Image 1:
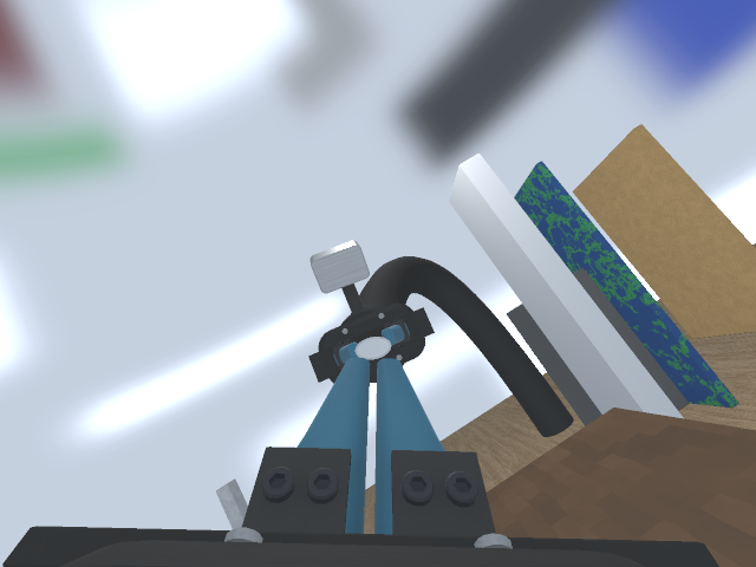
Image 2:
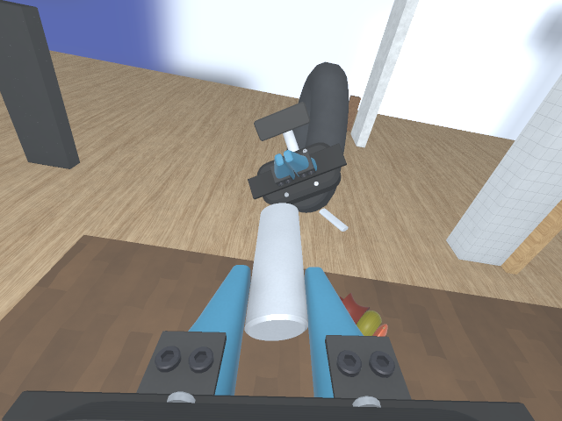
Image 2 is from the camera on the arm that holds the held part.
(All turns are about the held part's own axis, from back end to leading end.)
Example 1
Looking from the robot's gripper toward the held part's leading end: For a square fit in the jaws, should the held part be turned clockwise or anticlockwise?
clockwise
